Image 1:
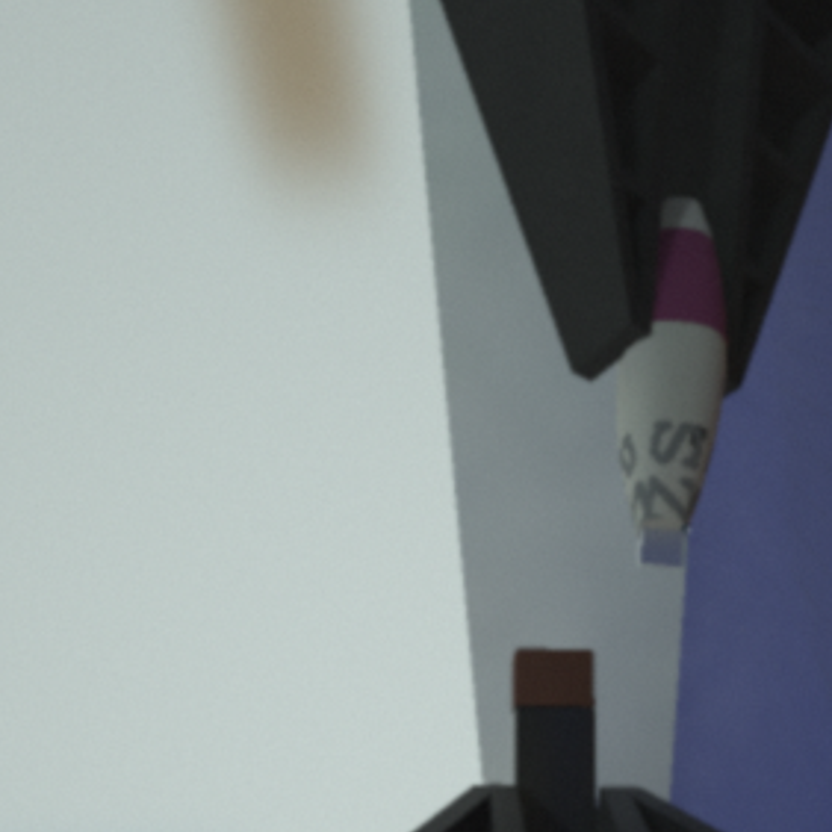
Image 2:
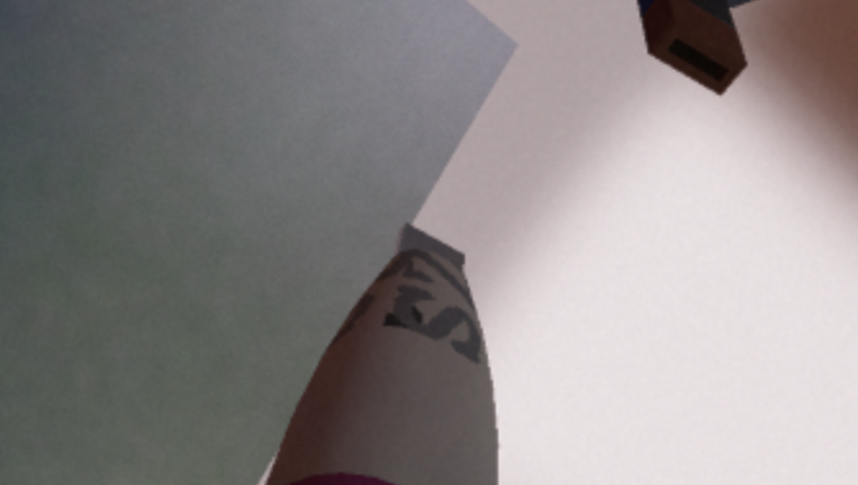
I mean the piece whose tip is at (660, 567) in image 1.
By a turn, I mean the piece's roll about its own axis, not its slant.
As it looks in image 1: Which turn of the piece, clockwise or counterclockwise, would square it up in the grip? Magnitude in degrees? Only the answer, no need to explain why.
clockwise, 32 deg
